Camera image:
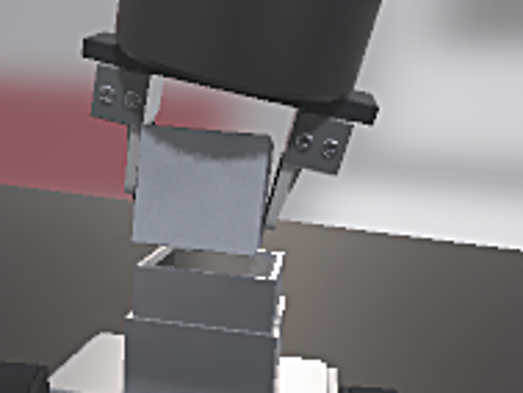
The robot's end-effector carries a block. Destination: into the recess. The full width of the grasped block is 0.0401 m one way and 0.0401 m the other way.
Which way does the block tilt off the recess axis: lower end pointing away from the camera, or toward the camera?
toward
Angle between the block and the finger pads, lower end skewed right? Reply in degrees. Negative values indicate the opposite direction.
+8
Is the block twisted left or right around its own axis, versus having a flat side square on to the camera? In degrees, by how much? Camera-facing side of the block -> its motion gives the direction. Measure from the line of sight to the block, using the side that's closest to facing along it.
left, 8°
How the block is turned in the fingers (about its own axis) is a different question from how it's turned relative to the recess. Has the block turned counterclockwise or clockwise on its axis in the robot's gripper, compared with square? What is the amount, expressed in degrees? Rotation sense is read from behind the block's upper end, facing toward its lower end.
clockwise, 4°
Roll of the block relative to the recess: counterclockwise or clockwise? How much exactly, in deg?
counterclockwise, 2°
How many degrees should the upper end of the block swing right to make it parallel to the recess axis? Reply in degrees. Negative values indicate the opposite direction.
-2
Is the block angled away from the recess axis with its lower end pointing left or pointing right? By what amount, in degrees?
left, 2°
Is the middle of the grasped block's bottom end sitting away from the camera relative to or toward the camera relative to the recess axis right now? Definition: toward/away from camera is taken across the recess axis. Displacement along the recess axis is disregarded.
toward
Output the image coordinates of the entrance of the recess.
x=215, y=258
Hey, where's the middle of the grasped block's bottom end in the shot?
x=201, y=243
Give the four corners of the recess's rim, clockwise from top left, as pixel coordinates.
x=149, y=263, x=175, y=243, x=273, y=253, x=265, y=276
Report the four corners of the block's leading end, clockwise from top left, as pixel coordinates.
x=133, y=242, x=159, y=232, x=261, y=244, x=254, y=257
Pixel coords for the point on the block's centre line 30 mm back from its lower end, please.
x=210, y=156
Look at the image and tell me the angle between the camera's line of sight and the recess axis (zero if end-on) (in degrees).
78°
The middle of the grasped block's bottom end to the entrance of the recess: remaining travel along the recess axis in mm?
9 mm
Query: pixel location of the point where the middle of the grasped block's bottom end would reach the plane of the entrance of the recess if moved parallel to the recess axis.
x=200, y=267
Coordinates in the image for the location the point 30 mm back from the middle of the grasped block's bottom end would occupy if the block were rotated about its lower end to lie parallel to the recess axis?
x=207, y=156
